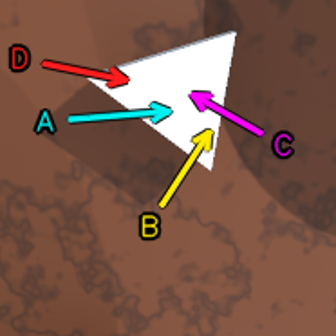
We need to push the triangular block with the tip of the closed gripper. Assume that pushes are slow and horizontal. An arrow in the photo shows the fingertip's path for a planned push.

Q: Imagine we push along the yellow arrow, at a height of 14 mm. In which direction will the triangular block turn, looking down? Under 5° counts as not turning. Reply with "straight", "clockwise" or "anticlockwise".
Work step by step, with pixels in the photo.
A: The push goes from (162, 205) to (209, 132).
In the photo, it goes mostly up.
The center of mass is at (179, 91).
The push's line passes right of the center of mass.
Pushing up, right of the center of mass, turns it counterclockwise.
Answer: anticlockwise
